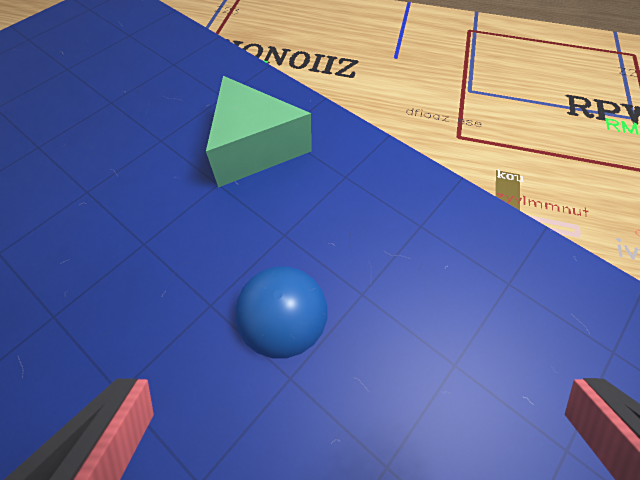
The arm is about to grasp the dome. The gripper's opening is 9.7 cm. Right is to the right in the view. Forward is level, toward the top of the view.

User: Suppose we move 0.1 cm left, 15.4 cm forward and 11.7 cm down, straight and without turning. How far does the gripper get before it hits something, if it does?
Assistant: About 15.5 cm

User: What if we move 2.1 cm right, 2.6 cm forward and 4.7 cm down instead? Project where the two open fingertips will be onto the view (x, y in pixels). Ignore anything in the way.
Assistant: [269, 342] and [531, 342]

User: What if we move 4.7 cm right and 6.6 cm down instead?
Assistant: [340, 425] and [597, 425]
